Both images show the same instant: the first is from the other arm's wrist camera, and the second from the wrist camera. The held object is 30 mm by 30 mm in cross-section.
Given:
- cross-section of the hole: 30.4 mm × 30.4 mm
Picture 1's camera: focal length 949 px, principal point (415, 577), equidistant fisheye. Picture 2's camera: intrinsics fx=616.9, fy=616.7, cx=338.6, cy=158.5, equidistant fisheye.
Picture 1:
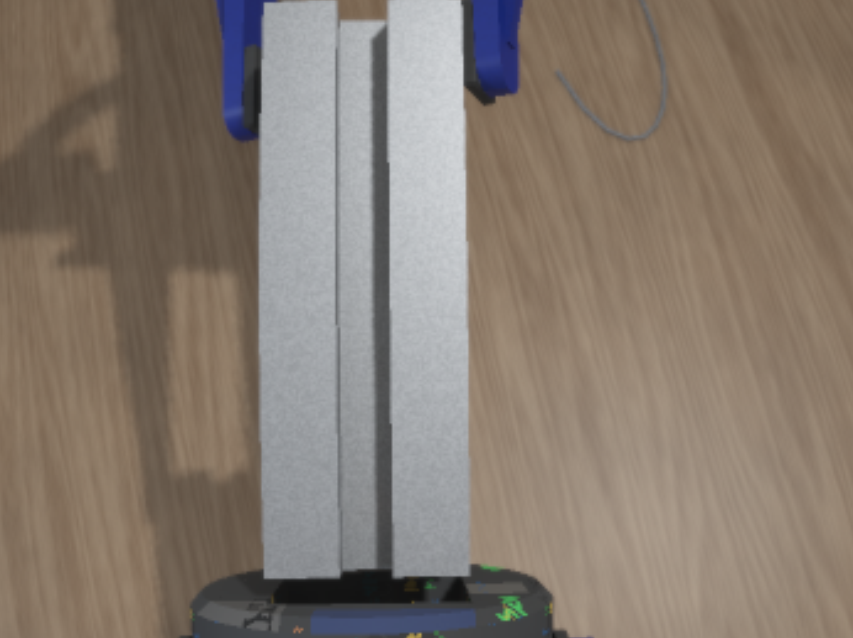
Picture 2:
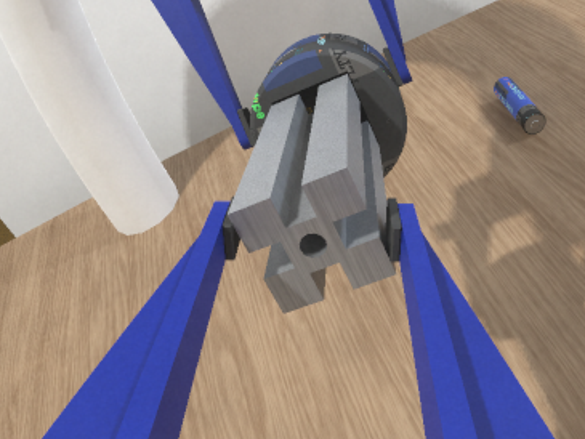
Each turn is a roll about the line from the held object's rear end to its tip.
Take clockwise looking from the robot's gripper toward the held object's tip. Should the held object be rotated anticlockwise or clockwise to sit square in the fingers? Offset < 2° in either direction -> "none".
Clockwise
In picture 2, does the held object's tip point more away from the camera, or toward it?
Away
